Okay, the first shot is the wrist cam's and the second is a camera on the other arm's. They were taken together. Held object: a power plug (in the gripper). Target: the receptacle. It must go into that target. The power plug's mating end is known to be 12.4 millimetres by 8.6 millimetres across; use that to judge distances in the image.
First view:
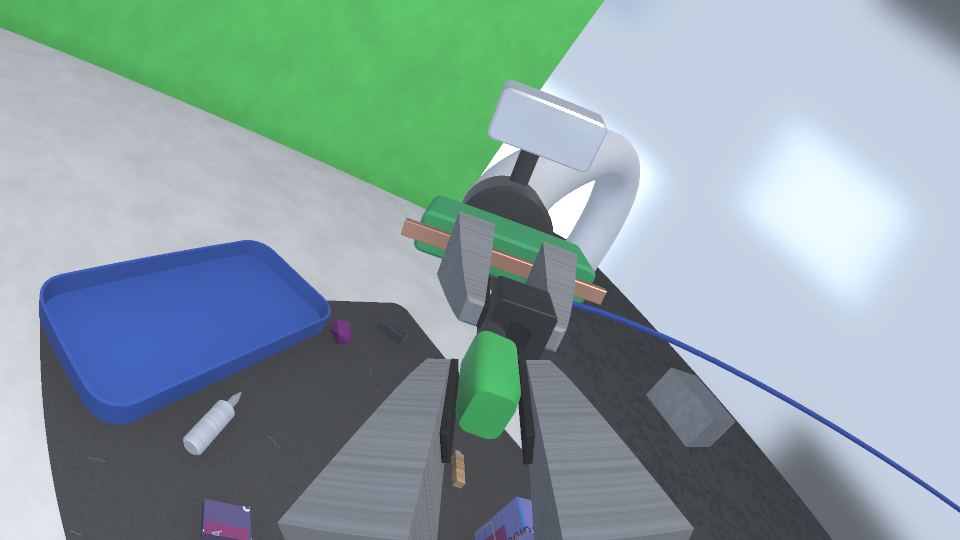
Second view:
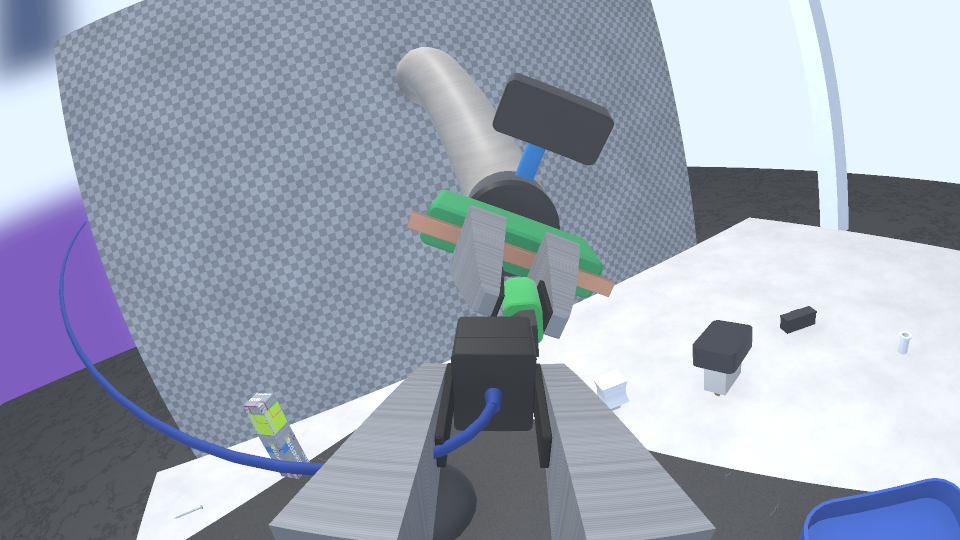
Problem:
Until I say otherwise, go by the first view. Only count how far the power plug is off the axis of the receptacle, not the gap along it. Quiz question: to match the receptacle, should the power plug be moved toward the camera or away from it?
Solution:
Away from it

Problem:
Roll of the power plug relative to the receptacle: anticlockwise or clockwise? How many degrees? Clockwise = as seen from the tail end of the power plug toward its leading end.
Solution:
Clockwise, 5°

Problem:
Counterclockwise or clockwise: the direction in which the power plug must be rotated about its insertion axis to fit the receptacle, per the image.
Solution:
counterclockwise
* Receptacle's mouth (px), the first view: [515, 339]
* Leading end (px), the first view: [488, 337]
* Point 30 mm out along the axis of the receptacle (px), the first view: [520, 386]
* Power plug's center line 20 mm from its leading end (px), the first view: [488, 368]
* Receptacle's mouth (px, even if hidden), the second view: [493, 353]
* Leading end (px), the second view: [525, 342]
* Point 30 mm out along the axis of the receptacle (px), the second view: [494, 314]
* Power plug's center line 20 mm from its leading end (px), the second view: [522, 317]
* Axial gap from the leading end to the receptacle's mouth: 6.3 mm
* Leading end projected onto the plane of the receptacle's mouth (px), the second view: [527, 351]
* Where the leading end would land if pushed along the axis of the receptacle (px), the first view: [488, 329]

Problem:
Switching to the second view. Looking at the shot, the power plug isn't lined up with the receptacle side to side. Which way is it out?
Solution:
Right

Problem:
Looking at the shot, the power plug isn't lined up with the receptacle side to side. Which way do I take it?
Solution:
Left

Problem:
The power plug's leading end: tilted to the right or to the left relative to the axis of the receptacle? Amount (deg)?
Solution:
0°

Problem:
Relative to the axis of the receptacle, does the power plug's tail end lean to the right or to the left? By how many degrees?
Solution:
0°
